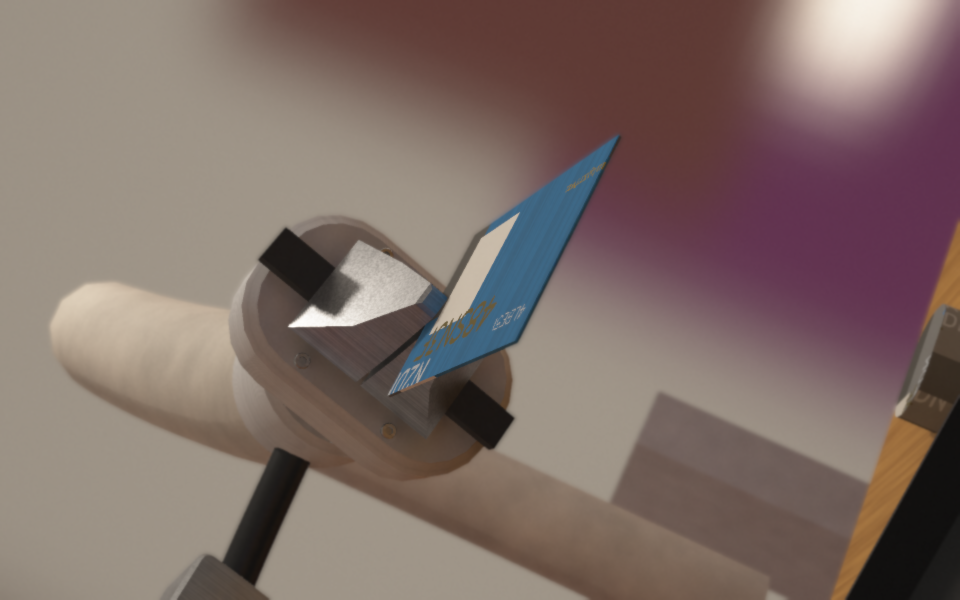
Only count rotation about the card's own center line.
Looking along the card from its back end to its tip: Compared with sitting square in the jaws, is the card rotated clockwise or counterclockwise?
Clockwise
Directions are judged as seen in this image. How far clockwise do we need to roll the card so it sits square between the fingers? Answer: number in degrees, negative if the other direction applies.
8
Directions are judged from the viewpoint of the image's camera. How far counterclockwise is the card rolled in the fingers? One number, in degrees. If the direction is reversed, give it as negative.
8
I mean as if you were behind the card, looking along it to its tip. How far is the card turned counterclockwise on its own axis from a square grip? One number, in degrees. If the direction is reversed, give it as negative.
-8
